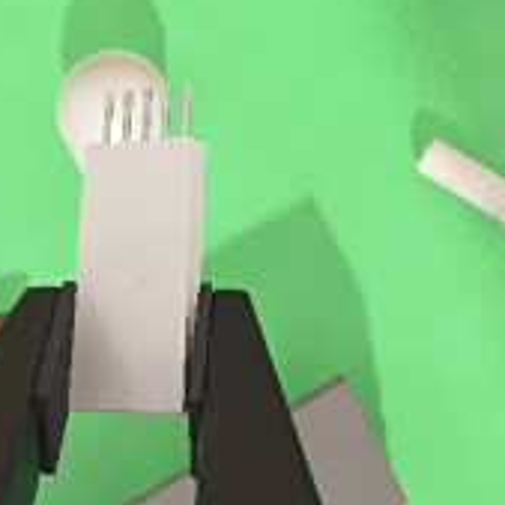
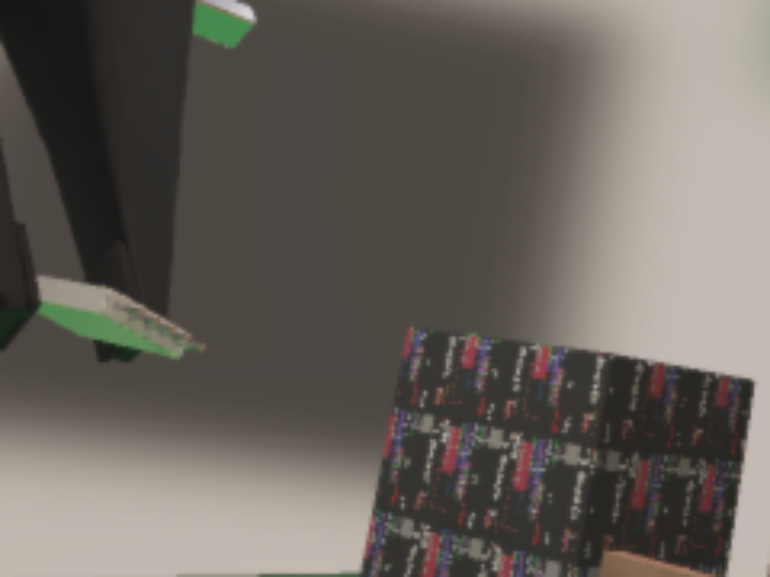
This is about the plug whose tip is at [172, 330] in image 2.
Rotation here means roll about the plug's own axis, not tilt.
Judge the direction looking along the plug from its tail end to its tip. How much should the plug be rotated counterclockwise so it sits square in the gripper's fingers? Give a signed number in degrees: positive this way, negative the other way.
-20
